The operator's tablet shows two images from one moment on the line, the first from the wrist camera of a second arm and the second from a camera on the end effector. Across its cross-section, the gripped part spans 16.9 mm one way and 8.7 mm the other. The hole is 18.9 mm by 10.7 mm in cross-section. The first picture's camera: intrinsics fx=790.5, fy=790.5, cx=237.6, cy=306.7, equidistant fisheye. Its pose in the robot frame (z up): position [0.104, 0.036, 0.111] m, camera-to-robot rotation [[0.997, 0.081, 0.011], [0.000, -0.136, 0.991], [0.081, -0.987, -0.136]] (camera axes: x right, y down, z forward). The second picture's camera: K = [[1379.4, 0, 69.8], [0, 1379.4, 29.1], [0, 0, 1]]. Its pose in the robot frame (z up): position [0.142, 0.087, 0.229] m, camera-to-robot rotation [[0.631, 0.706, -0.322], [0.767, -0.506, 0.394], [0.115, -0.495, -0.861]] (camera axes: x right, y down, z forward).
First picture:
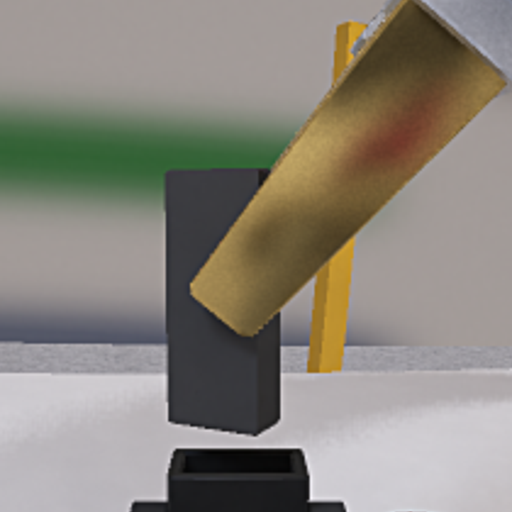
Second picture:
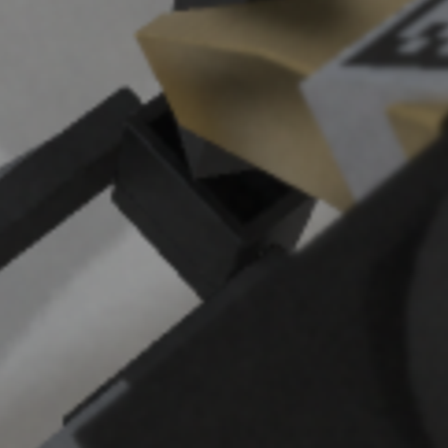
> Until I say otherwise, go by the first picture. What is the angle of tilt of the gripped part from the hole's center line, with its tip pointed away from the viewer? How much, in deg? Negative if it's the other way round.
0
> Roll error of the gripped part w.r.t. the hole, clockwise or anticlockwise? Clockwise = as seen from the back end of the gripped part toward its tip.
clockwise
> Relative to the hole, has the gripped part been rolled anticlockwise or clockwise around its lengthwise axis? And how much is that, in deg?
27° clockwise
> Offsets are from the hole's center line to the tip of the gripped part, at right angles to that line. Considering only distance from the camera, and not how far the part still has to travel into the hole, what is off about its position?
It is too close to the camera
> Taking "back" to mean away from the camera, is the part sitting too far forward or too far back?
too far forward
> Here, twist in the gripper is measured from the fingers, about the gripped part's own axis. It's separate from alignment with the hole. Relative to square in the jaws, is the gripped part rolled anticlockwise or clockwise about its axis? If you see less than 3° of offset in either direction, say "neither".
clockwise
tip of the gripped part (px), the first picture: [223, 423]
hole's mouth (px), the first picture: [238, 462]
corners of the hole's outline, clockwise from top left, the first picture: [186, 452], [290, 452], [294, 472], [182, 472]
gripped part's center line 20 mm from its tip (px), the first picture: [223, 307]
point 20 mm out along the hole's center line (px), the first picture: [238, 350]
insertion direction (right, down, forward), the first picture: [0.00, 0.99, 0.14]
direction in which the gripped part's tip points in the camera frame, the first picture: [0.00, 0.99, 0.14]
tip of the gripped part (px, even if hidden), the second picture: [208, 117]
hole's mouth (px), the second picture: [225, 149]
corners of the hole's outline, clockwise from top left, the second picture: [148, 121], [206, 79], [303, 177], [245, 222]
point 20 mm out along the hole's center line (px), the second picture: [251, 70]
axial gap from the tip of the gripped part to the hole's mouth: 8 mm
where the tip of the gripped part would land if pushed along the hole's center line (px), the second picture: [199, 146]
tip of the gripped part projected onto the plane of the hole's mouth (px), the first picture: [224, 466]
